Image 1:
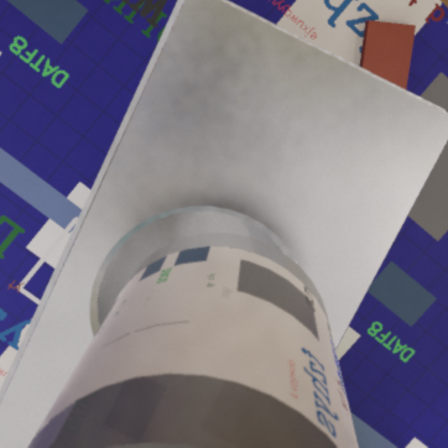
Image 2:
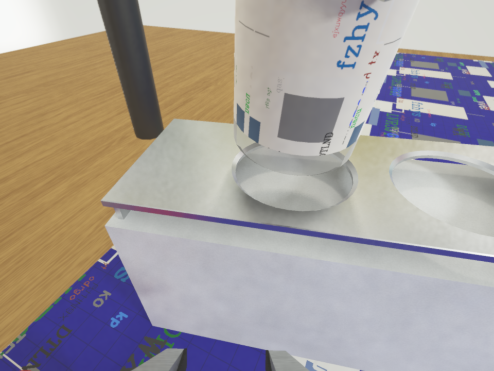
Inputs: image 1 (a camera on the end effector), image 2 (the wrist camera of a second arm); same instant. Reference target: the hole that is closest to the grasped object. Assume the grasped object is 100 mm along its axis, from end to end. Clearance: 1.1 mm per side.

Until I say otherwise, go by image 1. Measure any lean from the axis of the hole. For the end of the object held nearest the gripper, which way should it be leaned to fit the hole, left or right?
right
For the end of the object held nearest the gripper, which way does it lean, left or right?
left
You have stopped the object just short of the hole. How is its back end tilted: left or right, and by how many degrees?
Left, 9°
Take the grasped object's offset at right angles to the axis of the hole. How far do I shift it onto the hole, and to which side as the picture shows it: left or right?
5.3 mm to the left
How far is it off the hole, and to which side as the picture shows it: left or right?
5.3 mm to the right
